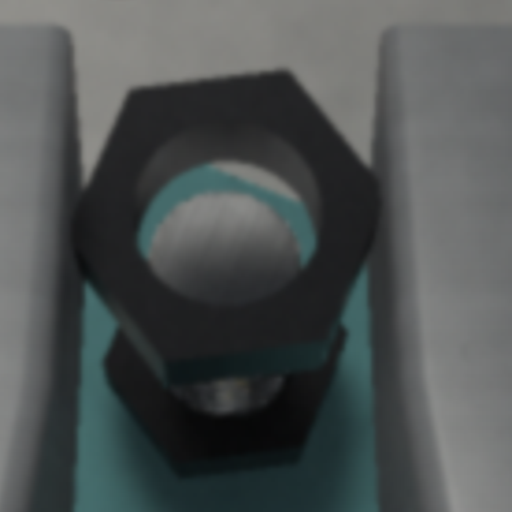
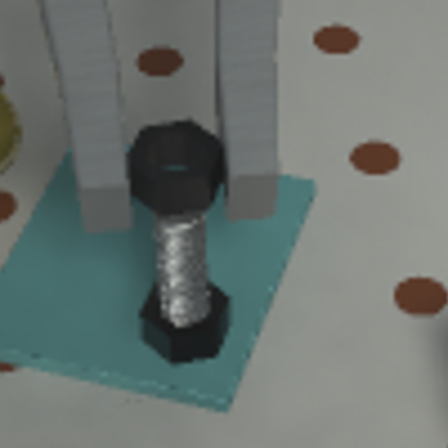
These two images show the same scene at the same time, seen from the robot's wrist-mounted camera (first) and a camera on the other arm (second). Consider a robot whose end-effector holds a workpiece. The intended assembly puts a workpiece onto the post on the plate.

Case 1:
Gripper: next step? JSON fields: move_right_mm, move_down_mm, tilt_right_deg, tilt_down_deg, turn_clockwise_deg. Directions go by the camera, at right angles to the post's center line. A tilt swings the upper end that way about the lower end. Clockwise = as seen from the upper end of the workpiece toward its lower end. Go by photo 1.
{"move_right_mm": -0.1, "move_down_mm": -0.3, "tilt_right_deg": 0, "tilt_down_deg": 0, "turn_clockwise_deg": 0}
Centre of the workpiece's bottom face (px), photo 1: (226, 248)
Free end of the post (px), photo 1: (224, 265)
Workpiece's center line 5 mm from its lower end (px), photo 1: (226, 227)
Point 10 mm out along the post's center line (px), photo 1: (224, 225)
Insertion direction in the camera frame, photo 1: [0.00, 0.25, 0.97]
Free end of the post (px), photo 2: (179, 209)
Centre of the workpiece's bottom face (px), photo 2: (176, 185)
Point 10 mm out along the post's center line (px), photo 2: (176, 169)
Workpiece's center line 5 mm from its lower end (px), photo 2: (175, 165)
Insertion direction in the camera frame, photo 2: [0.04, 0.68, 0.73]
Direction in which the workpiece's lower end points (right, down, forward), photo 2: [0.04, 0.68, 0.74]
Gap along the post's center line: 5.8 mm
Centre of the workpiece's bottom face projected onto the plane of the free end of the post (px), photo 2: (178, 208)
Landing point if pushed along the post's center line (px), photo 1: (226, 270)
